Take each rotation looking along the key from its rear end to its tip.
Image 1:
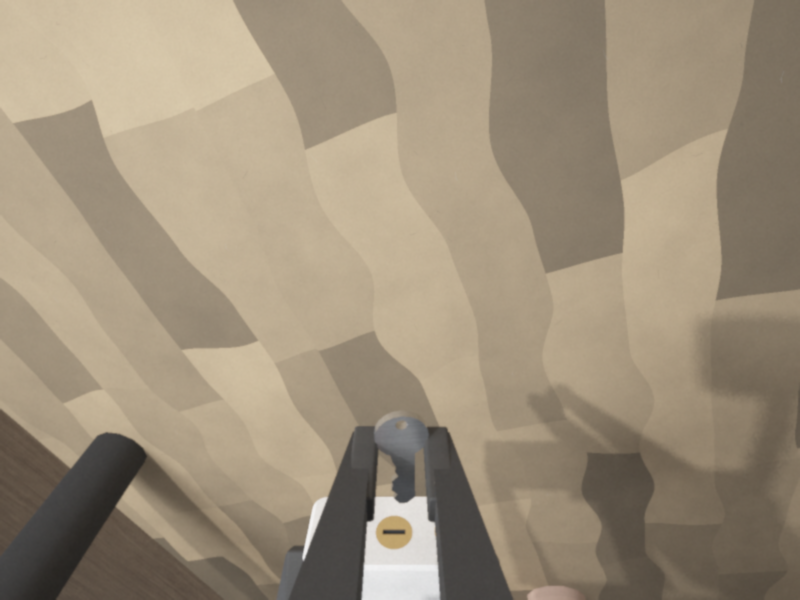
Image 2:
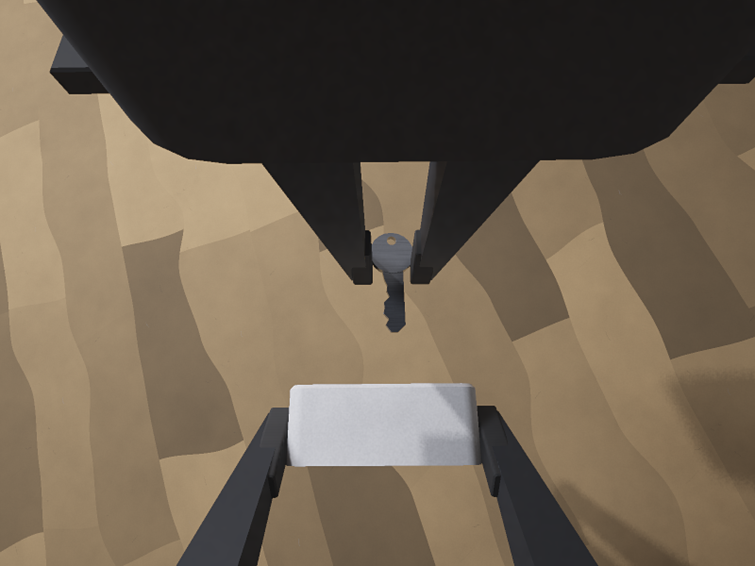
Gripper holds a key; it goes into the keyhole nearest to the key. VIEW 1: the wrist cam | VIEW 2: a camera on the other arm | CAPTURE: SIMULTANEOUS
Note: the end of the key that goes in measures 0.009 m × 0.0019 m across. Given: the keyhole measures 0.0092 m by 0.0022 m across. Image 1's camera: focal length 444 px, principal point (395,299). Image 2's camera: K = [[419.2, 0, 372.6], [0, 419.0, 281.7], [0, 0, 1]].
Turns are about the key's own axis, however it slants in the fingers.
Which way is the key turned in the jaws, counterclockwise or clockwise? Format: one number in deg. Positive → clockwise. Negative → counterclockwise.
-6
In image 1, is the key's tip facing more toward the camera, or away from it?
Away
